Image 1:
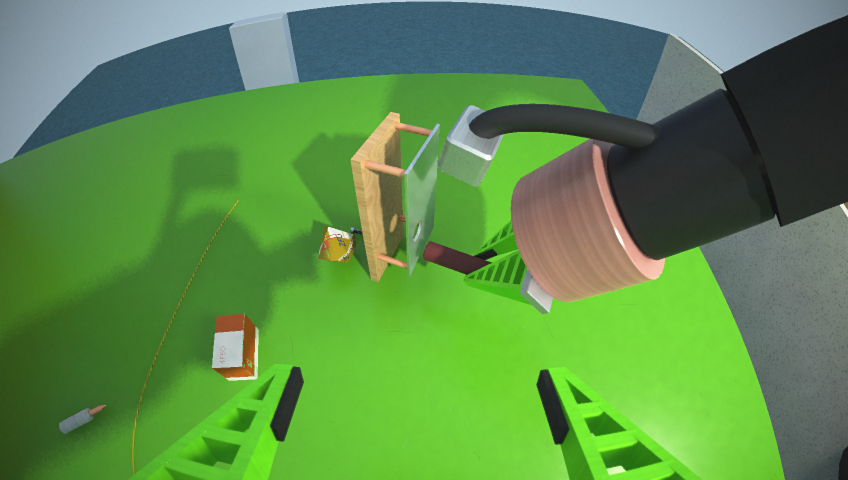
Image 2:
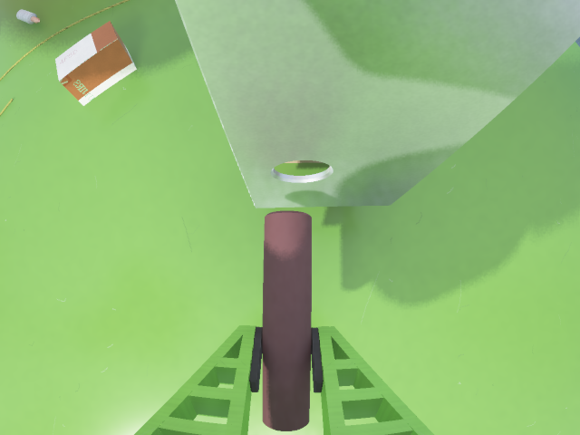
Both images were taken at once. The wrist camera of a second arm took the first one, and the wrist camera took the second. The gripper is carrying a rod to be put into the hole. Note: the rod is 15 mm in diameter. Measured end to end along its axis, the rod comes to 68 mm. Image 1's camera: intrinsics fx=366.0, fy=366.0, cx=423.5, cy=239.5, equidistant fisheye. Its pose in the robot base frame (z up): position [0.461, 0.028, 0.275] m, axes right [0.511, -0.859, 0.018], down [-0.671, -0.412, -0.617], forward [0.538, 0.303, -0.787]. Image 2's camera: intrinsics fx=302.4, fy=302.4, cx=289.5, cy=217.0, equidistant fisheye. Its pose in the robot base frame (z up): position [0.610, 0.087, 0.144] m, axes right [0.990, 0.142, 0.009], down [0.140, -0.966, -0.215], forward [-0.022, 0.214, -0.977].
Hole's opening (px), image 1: (417, 230)
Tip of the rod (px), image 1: (426, 250)
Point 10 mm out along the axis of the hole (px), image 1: (430, 234)
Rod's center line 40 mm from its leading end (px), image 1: (475, 267)
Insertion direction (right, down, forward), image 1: [-0.93, -0.29, 0.21]
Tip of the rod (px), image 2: (288, 215)
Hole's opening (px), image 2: (302, 172)
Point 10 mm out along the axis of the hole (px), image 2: (303, 207)
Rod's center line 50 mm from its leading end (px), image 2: (286, 373)
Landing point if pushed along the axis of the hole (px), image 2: (287, 189)
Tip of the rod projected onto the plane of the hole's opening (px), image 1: (415, 246)

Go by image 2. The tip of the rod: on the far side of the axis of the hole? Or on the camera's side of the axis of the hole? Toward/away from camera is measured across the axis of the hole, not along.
Far side

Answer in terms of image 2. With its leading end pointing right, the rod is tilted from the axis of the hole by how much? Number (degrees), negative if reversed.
2.1

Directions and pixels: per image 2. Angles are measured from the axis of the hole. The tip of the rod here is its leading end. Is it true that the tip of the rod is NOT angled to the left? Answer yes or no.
yes

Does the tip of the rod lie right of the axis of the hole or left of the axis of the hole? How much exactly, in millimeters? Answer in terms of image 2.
Left, 4.5 mm

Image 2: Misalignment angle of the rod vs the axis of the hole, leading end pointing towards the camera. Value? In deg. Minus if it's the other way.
-0.1

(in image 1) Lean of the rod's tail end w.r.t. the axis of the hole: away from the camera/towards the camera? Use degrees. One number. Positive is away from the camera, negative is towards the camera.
-1.3
